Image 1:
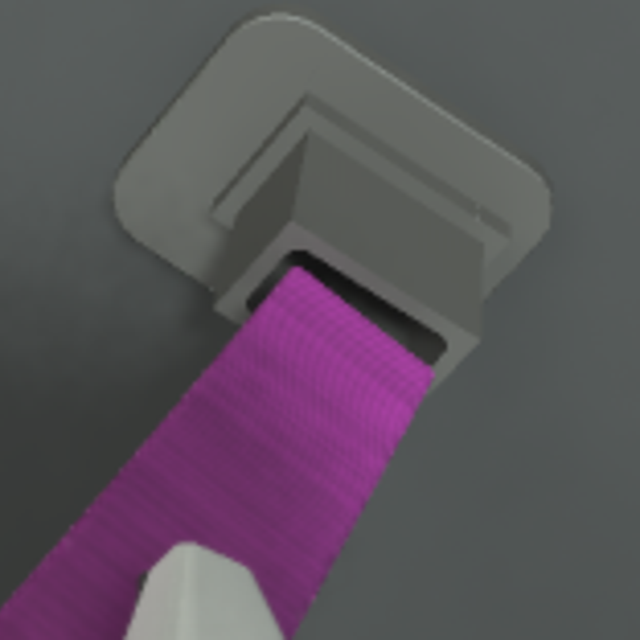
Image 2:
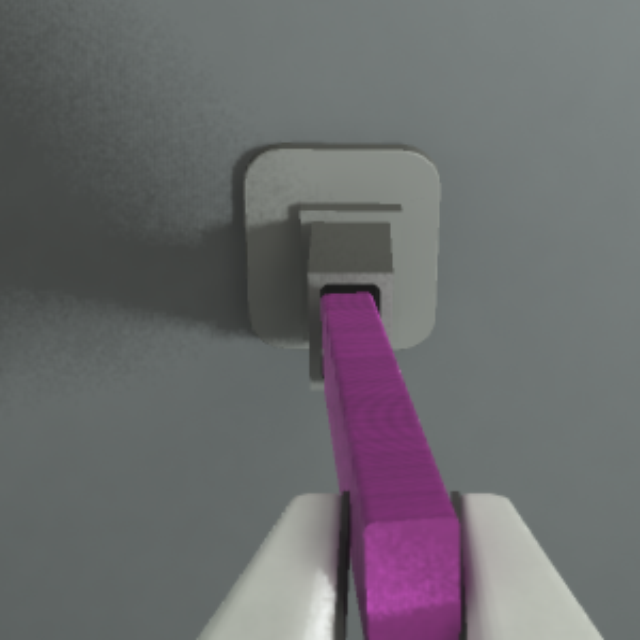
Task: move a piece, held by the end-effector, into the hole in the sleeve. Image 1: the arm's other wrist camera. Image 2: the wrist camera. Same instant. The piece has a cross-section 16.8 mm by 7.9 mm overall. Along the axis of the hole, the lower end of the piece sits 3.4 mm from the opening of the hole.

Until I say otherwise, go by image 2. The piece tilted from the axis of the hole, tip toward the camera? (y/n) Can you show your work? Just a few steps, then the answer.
Tip at [348, 345]
50 mm back along its center line: [382, 482]
If it were straight, that would be at [347, 576]
The difference has a component of 83.3 px toward the camera
At about 6.46 px/mm, that's 83.3 / 6.46 = 12.9 mm
Its back end leans asin(12.9 / 50) = 15° that way, so its tip points away from the camera
=> No
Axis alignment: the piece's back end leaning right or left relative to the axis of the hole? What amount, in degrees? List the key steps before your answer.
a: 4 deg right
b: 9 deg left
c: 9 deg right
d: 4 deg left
Tip at [348, 345]
50 mm back along its center line: [382, 482]
If it were straight, that would be at [347, 576]
The difference has a component of 34.0 px right
At about 9.19 px/mm, that's 34.0 / 9.19 = 3.7 mm
Its back end leans asin(3.7 / 50) = 4° that way, so its tip points left
=> a
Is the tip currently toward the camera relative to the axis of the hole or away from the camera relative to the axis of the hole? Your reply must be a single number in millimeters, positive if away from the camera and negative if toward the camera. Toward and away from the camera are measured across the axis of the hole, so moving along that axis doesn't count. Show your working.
Image 2: tip at [348, 345], hole at [350, 334]
Image 1: tip at [341, 347], hole at [346, 325]
Let g be the gap along the axis, d the offset away from image 2's camera, and s the offset to the right in image 2
s ≈ -0.3 mm
In image 2 it looks 1.8 mm out along the axis: 0.53 g + 0.85 d = 1.8
In image 1 it looks -0.2 mm across the axis (right is positive): 0.87 d + 0.5 s = -0.2
Solving: g = 3.5 mm, d = -0.1 mm
=> -0.1
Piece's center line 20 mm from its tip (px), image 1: [285, 431]
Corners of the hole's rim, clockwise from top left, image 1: [296, 243], [454, 343], [395, 403], [239, 306]
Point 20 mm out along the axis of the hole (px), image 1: [329, 450]
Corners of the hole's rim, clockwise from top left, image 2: [319, 283], [381, 283], [379, 381], [321, 381]
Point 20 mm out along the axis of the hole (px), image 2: [350, 408]
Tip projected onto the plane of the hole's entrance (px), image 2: [348, 334]
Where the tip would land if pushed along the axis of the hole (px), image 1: [344, 327]
